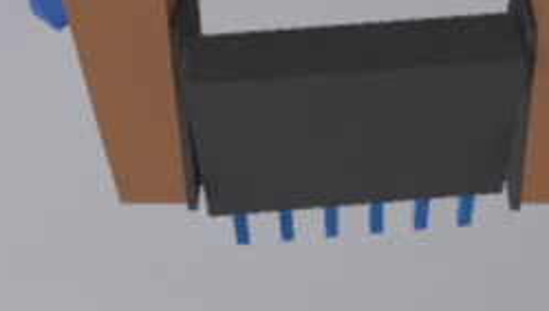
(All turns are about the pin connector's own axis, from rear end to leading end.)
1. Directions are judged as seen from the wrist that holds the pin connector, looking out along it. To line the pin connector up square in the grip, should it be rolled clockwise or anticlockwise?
clockwise
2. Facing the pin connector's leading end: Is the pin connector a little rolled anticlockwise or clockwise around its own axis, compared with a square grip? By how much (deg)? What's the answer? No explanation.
clockwise, 5.3°
